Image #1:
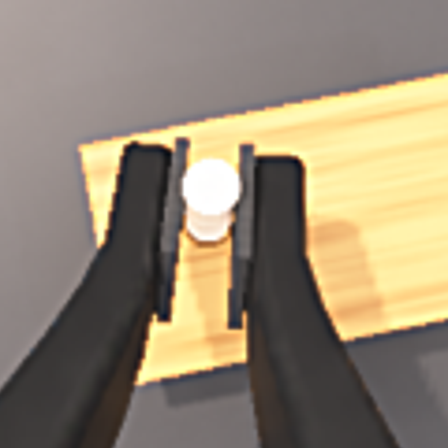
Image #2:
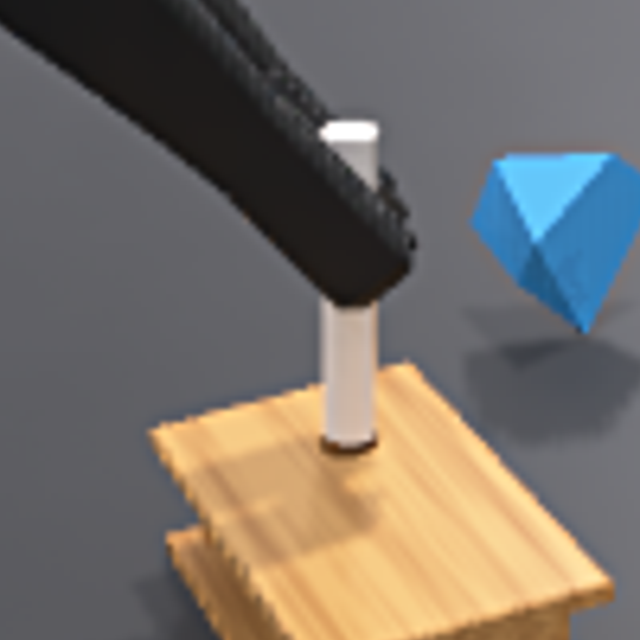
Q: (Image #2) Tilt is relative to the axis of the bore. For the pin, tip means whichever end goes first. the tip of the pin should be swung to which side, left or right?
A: right
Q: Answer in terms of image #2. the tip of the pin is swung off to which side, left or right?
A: left
